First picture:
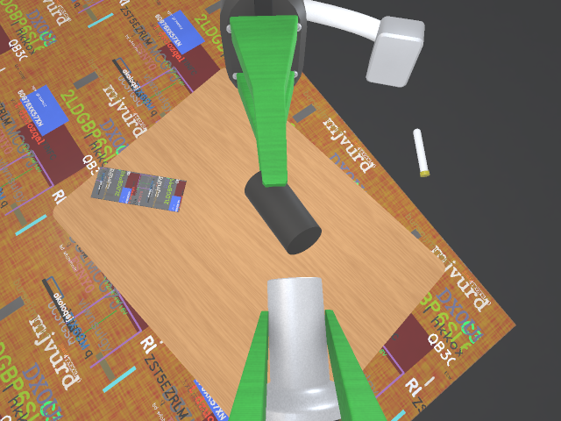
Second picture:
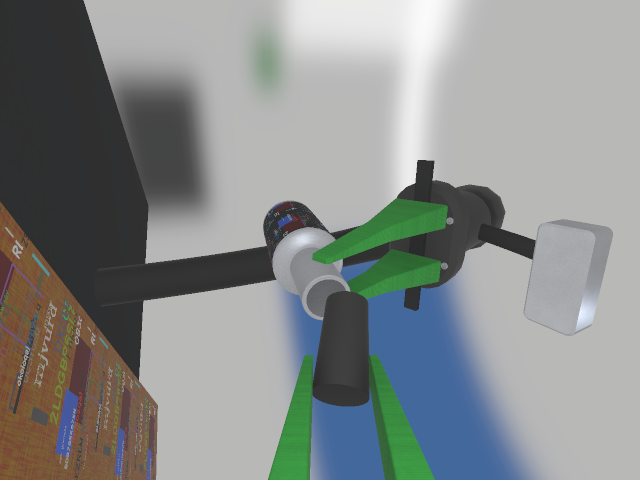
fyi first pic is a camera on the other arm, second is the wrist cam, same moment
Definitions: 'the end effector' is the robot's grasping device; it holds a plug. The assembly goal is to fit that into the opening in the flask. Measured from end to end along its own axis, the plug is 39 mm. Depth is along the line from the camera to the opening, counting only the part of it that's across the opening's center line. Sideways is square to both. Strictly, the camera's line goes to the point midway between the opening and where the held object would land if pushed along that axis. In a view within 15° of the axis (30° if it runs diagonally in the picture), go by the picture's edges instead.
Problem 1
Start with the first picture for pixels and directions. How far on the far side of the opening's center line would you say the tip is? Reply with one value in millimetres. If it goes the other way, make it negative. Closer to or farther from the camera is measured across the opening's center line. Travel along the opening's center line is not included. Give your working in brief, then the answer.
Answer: The first picture: tip at [304, 241], opening at [294, 279]
The second picture: tip at [347, 303], opening at [326, 298]
Let g be the gap along the axis, d the offset away from the first picture's camera, and s the offset to the right in the first picture
s ≈ 5.6 mm
In the first picture it looks 16.3 mm out along the axis: 1.0 g - 0.07 d = 16.3
In the second picture it looks 6.7 mm across the axis (right is positive): -0.87 d + 0.49 s = 6.7
Solving: g = 16.0 mm, d = -4.5 mm
=> -4.5
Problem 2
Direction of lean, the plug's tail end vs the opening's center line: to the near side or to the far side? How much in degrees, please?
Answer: far side, 18°
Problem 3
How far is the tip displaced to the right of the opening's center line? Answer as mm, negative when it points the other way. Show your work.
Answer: Tip at [304, 241], opening at [294, 279]
Gap along the axis ≈ 16.0 mm
Pushed straight in, it lands at [307, 278]
Its miss has a component of 13.0 px right
Scale that way ≈ 2.31 px/mm
Offset = 13.0 / 2.31 = 5.6 mm
=> +5.6
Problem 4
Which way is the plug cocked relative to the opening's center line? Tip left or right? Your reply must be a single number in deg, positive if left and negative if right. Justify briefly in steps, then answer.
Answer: Tip at [304, 241]
30 mm back along its center line: [271, 196]
If it were straight, that would be at [300, 178]
The difference has a component of 30.5 px left
At about 2.08 px/mm, that's 30.5 / 2.08 = 14.7 mm
Its tail end leans asin(14.7 / 30) = 29° that way, so its tip points right
=> -29
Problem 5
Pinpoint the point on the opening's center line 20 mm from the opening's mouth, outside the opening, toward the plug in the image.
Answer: [291, 235]
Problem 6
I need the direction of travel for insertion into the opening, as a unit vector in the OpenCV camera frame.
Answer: [0.04, 0.96, -0.29]
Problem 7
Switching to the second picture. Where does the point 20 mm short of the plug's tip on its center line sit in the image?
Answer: [343, 346]
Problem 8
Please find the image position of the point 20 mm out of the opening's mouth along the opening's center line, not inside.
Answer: [338, 320]
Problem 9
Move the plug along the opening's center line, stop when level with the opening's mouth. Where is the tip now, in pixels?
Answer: [337, 287]
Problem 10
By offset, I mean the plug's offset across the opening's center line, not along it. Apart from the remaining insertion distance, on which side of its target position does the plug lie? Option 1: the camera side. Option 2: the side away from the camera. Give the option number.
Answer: 1
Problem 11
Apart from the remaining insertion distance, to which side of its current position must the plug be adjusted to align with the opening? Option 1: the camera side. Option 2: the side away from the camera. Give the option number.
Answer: 2
